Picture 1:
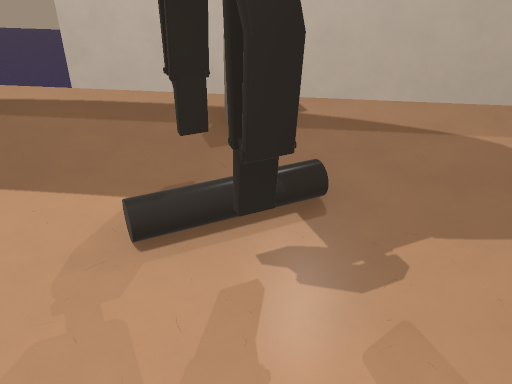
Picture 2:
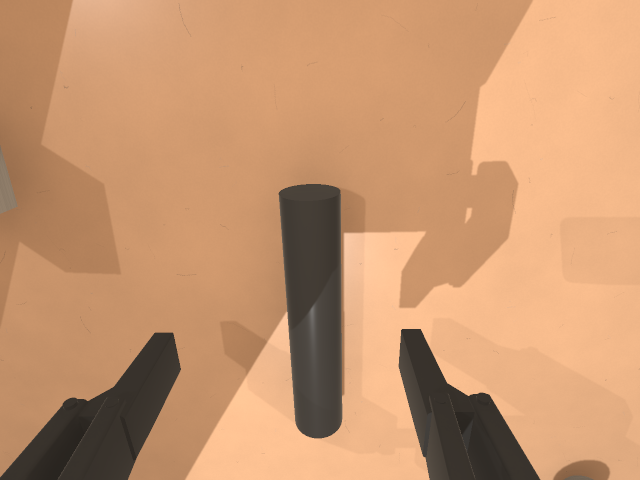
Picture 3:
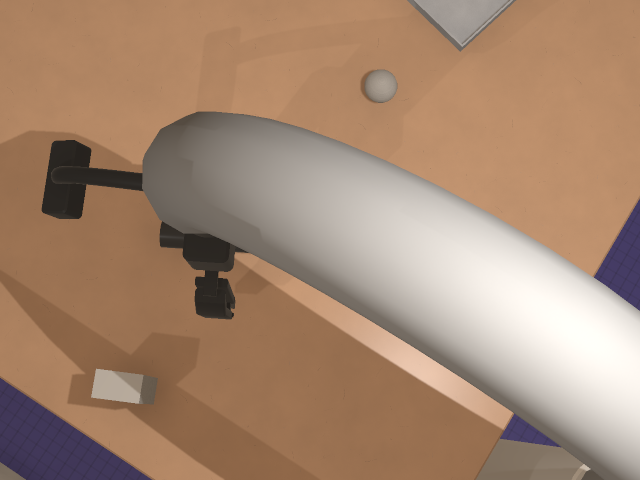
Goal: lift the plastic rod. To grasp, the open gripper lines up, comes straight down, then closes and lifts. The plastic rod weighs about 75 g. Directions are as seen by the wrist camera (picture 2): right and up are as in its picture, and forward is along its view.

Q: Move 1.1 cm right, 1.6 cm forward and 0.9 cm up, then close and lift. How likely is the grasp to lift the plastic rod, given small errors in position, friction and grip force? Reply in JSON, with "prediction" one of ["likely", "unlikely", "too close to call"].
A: {"prediction": "likely"}
